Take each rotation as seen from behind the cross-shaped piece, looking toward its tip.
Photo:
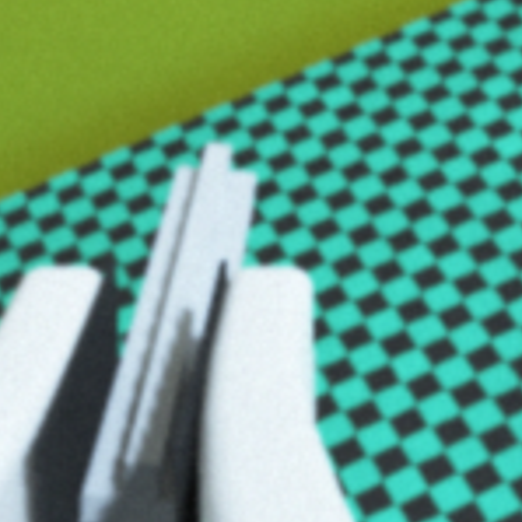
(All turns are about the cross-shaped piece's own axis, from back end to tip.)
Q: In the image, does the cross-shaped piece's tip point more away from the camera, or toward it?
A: away
